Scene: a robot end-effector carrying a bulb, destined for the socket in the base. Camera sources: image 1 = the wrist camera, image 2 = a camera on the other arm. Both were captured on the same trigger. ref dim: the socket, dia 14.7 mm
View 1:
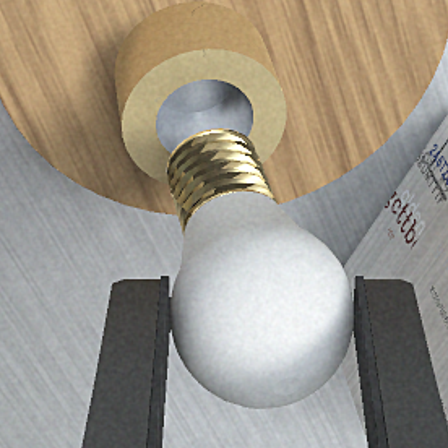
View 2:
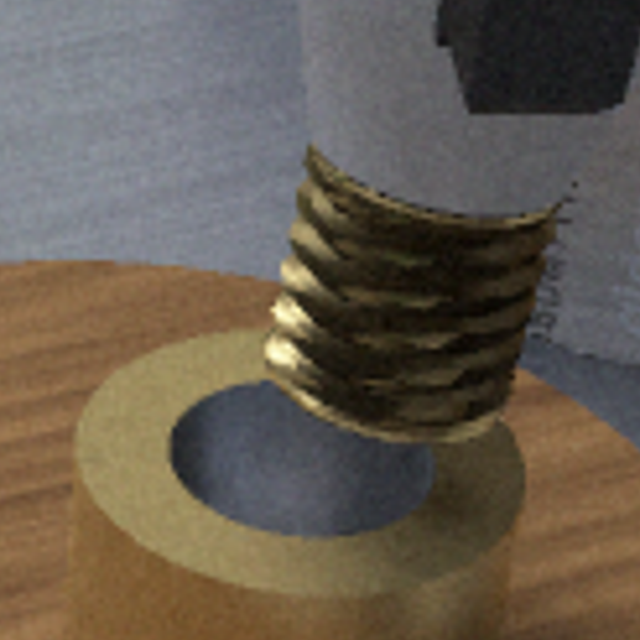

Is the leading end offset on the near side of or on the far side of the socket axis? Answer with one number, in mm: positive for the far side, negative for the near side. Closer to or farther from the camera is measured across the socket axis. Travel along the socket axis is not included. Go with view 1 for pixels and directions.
4.1

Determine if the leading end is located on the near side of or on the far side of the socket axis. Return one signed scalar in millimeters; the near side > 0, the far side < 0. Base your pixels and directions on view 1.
-4.1

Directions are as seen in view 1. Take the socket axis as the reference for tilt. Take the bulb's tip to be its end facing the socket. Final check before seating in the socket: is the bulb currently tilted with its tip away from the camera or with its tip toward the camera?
It is tilted with its tip 7.8° toward the camera.

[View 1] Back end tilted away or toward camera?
away

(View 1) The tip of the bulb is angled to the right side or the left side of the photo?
It is angled to the left side.

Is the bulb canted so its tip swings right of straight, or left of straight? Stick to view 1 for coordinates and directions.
Left
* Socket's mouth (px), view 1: [205, 121]
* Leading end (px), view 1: [210, 162]
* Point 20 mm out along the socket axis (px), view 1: [225, 202]
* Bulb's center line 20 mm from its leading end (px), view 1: [244, 260]
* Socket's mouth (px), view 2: [301, 456]
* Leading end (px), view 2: [384, 384]
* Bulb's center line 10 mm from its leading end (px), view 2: [424, 220]
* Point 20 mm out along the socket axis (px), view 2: [338, 140]
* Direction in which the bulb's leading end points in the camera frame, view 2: [-0.20, 0.81, 0.55]
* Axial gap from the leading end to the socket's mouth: 4.6 mm
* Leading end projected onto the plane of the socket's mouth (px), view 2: [375, 452]
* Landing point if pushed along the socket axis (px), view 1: [206, 144]

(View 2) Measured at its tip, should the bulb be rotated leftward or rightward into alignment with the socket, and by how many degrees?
Rightward, 5.6°

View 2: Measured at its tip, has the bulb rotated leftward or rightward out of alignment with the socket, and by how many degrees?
Leftward, 5.6°
